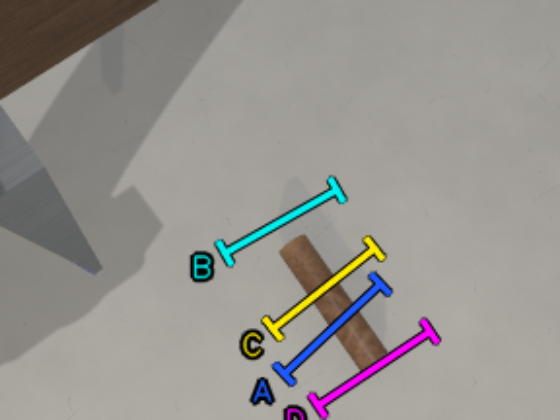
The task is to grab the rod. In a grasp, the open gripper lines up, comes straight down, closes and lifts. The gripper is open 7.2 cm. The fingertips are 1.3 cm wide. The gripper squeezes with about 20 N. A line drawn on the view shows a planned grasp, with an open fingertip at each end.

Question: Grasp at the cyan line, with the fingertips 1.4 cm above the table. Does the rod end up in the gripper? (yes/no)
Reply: no
